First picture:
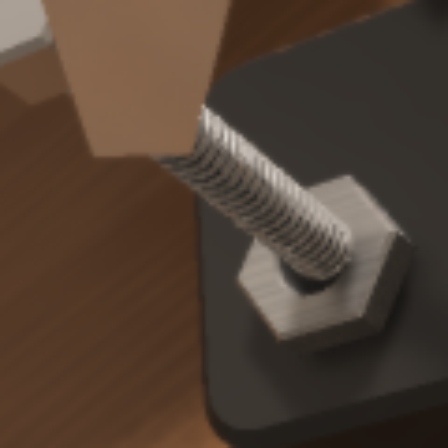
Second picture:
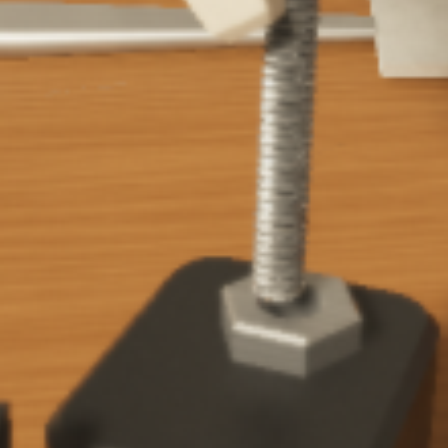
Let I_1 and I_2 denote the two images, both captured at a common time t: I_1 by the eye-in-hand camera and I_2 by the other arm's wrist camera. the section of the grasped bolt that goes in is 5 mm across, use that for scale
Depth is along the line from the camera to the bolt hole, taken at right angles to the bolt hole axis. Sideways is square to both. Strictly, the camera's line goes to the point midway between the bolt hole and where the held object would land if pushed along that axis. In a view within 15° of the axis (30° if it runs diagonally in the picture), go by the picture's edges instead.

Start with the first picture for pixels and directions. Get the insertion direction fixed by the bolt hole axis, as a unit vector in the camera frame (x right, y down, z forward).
[0.50, 0.31, 0.81]
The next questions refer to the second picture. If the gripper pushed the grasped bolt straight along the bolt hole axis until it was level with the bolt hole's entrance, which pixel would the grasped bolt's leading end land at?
(277, 294)
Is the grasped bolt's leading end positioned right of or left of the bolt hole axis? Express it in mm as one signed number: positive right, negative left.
-1
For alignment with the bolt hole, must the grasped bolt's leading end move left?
no
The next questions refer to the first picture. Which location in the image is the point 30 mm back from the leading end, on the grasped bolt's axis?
(91, 61)
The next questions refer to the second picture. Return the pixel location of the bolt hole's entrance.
(291, 299)
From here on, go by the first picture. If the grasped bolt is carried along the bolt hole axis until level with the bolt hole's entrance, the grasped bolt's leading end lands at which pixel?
(329, 254)
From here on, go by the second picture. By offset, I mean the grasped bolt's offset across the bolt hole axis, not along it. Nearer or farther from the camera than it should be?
farther
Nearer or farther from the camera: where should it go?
nearer
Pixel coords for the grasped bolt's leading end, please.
(278, 288)
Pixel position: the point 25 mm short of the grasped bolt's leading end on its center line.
(290, 40)
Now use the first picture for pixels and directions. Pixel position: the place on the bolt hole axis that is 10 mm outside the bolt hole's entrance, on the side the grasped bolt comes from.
(244, 201)
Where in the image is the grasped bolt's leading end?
(325, 250)
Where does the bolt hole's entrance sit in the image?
(311, 255)
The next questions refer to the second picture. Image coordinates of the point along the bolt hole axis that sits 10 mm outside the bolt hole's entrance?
(296, 203)
